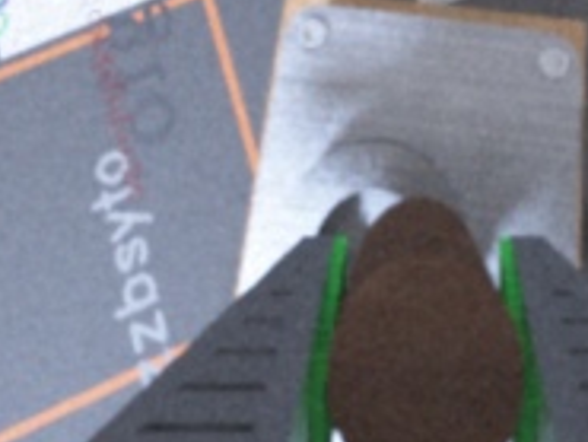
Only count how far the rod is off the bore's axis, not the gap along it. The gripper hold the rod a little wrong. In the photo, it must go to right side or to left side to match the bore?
Left side
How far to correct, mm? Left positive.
7.7 mm
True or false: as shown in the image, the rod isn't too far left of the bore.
True
